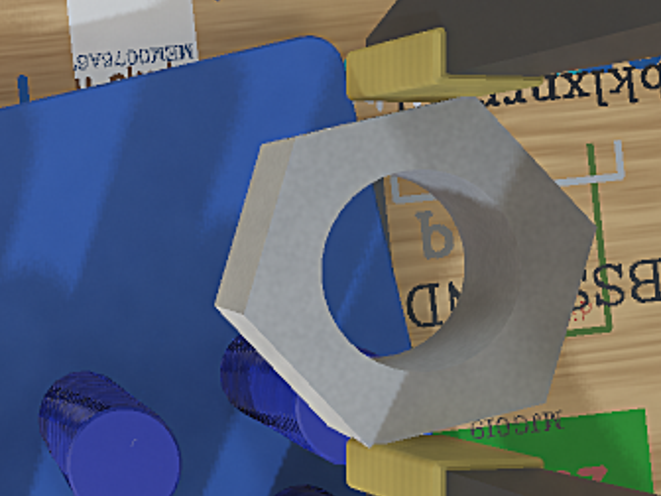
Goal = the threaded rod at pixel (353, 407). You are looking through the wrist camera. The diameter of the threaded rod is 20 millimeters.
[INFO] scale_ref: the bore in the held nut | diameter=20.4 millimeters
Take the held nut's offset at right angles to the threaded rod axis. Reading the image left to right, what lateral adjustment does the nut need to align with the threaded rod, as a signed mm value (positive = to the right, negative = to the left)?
+20.8 mm
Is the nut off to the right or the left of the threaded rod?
It's off to the left.
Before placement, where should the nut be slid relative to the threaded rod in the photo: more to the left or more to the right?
It should be slid more to the right.
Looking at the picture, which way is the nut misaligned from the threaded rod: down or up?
Up
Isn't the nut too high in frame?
Yes
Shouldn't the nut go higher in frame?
No
